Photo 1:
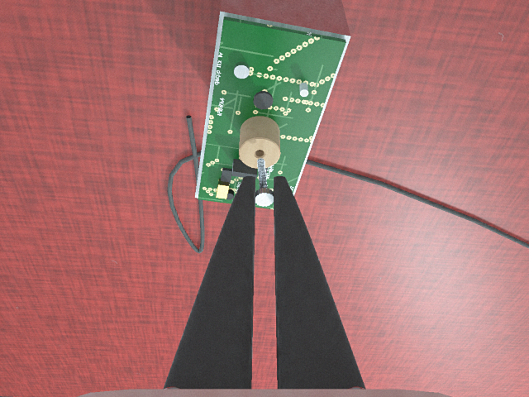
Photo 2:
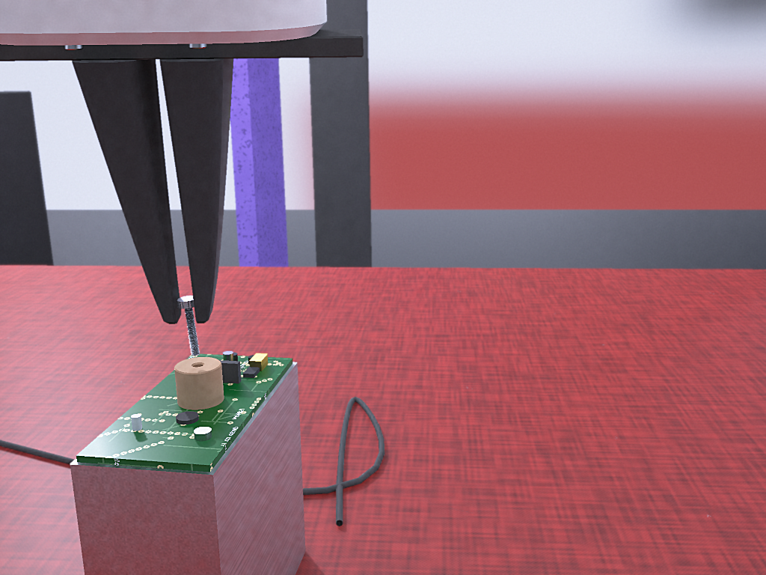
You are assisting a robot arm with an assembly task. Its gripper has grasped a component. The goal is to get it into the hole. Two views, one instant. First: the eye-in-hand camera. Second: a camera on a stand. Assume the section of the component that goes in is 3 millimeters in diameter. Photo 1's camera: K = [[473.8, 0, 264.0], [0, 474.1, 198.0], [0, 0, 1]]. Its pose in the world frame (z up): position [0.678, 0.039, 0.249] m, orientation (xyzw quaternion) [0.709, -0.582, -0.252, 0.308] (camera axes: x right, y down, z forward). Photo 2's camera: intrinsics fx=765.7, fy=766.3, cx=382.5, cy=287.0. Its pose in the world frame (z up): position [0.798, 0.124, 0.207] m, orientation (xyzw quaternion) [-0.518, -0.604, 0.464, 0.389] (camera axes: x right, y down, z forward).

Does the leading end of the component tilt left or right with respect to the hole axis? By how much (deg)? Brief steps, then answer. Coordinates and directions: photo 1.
Leading end at (260, 160)
20 mm back along its center line: (264, 197)
If it were straight, that would be at (260, 197)
The difference has a component of 3.8 px right
At about 2.75 px/mm, that's 3.8 / 2.75 = 1.4 mm
Its back end leans asin(1.4 / 20) = 4° that way, so its leading end points left
=> 4° left
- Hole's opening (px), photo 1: (259, 154)
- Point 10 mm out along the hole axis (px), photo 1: (259, 171)
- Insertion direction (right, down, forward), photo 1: [0.00, -0.73, 0.68]
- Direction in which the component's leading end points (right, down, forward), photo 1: [-0.07, -0.73, 0.68]
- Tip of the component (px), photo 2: (195, 354)
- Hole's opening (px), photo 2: (197, 364)
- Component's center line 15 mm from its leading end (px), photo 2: (189, 314)
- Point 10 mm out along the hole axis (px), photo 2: (195, 338)
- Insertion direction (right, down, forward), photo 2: [0.01, 0.96, 0.27]
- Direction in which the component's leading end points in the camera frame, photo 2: [0.08, 0.96, 0.27]
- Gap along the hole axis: 3.9 mm
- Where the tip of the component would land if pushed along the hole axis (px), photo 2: (196, 364)
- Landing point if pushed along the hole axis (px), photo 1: (260, 154)
